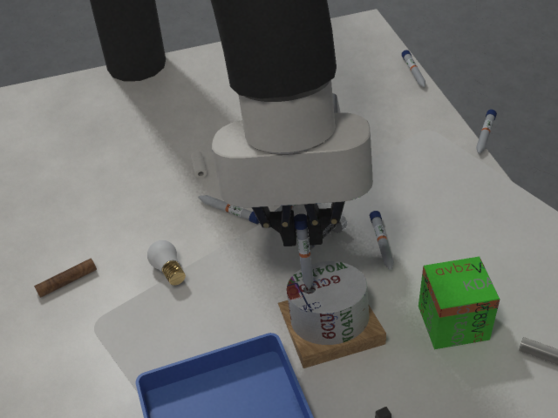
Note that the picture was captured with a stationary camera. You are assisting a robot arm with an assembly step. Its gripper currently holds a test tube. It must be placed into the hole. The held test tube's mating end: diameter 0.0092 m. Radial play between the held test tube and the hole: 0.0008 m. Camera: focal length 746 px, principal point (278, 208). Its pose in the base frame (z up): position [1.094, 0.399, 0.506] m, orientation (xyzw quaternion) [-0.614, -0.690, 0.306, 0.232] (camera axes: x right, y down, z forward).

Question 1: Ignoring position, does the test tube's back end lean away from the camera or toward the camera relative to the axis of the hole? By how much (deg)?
0°

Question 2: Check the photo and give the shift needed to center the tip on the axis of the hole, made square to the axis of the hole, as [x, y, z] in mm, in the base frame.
[0.0, 0.1, 0.0]

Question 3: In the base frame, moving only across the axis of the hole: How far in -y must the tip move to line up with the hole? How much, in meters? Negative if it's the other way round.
-0.0001

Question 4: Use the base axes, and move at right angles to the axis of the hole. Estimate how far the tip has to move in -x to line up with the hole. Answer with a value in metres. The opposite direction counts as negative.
0.0000

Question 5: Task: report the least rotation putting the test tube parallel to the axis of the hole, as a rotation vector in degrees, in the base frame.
[0, 0, 0]

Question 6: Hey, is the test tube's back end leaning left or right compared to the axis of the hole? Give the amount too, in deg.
0°

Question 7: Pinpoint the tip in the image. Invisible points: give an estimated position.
(309, 288)

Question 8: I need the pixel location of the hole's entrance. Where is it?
(309, 289)

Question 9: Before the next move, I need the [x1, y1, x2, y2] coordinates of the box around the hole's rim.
[303, 285, 315, 293]

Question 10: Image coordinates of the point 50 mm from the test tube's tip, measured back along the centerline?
(303, 240)

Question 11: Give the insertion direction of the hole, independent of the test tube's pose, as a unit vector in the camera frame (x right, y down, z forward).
[0.12, 0.83, 0.55]

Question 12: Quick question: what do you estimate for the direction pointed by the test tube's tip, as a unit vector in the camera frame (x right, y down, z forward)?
[0.12, 0.83, 0.54]

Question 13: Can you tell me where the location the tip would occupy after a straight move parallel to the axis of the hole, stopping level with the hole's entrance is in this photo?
(309, 289)
